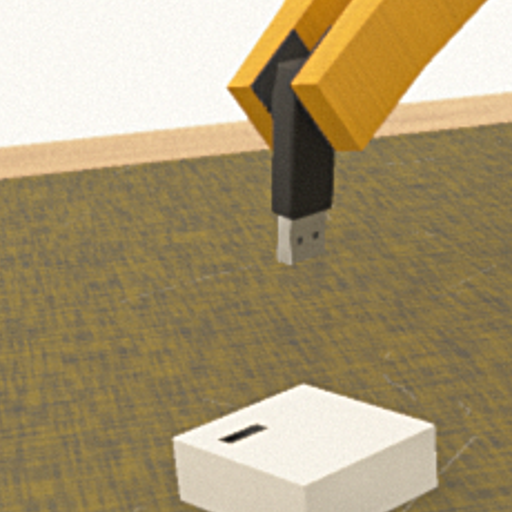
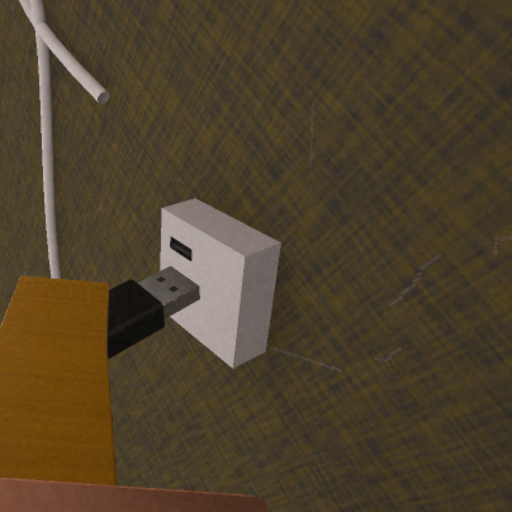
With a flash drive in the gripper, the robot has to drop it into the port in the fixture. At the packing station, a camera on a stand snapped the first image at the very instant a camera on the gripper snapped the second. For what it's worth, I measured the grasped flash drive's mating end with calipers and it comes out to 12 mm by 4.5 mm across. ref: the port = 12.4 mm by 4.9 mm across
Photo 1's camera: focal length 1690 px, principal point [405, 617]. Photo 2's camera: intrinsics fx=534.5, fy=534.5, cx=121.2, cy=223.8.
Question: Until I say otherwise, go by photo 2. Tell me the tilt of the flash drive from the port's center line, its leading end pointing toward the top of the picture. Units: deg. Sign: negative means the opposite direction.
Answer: 7
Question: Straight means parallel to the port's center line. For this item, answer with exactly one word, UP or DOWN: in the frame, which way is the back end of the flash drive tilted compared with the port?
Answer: DOWN
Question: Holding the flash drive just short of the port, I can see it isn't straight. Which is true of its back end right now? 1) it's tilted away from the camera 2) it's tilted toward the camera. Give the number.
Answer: 1
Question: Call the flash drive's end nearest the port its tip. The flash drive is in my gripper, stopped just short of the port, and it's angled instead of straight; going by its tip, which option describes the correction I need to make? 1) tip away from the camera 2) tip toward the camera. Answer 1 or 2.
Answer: 1
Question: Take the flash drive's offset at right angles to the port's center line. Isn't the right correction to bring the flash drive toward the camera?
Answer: No
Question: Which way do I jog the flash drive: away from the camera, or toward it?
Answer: away
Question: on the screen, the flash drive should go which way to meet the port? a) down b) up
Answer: b
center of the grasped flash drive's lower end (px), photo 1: [301, 257]
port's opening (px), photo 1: [243, 433]
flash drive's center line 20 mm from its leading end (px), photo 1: [303, 177]
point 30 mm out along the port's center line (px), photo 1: [230, 309]
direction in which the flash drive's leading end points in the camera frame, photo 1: [-0.06, 0.82, 0.57]
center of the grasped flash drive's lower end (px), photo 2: [185, 281]
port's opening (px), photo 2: [180, 248]
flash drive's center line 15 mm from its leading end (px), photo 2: [138, 307]
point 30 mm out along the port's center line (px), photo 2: [108, 273]
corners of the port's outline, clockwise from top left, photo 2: [170, 235], [192, 249], [191, 262], [169, 247]
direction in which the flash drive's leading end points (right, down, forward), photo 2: [0.83, -0.38, 0.41]
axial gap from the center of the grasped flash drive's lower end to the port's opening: 29.4 mm
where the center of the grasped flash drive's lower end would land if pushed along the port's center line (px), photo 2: [265, 251]
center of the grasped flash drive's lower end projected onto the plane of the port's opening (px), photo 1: [310, 370]
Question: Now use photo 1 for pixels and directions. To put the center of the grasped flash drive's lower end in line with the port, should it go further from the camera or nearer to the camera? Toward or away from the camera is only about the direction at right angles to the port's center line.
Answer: nearer
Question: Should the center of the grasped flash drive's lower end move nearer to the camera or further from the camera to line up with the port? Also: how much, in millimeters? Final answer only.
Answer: 37.8 mm nearer
